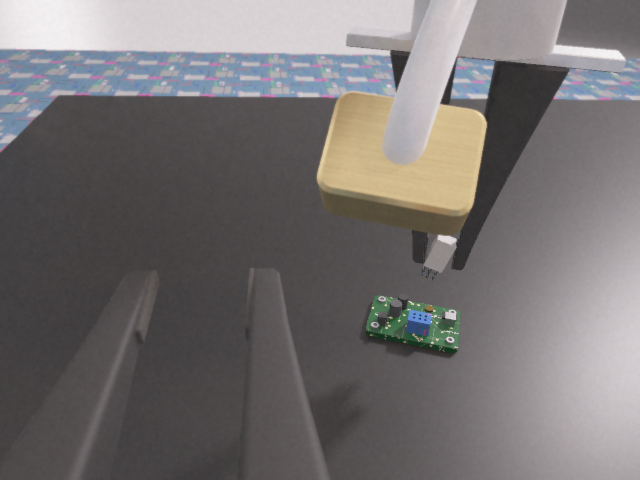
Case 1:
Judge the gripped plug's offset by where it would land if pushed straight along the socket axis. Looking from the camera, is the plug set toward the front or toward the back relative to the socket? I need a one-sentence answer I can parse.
It is set toward the back.
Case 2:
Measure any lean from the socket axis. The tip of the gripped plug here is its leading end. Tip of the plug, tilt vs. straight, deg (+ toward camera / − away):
-5°
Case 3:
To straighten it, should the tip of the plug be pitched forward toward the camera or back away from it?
The tip should be pitched forward toward the camera.
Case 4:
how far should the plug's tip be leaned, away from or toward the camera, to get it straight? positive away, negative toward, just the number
-5°
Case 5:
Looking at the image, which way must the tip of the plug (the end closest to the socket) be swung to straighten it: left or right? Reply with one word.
right
